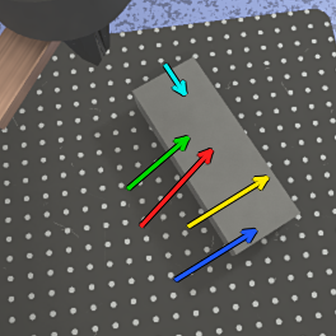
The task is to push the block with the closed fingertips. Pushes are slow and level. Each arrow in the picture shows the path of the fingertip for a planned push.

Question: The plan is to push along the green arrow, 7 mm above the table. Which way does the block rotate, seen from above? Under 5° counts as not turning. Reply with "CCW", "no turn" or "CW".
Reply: CW
